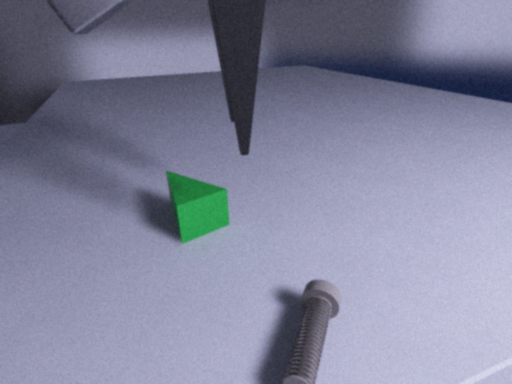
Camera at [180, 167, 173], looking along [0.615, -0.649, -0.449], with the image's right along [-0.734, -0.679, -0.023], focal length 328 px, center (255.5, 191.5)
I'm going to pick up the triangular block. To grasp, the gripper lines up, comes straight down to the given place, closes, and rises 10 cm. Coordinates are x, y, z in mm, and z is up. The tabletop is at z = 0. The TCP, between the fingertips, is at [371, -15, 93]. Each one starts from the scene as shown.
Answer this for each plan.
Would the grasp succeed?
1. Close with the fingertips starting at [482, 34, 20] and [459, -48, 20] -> Yes.
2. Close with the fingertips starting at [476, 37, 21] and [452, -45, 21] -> Yes.
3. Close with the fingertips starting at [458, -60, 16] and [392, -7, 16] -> No.
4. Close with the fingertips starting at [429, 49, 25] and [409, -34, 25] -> Yes.
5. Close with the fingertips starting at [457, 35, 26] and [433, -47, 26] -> Yes.
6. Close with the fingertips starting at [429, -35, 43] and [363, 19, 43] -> No.
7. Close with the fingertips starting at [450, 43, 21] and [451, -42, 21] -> Yes.
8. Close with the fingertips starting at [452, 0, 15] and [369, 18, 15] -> No.
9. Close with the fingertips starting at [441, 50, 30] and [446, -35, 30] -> Yes.
